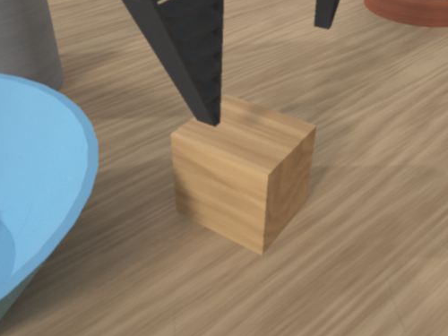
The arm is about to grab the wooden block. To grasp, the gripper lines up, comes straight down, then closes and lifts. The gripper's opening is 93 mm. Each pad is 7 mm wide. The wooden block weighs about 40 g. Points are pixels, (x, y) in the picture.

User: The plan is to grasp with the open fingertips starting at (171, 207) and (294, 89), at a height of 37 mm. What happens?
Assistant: It's held firmly, and lifts cleanly.
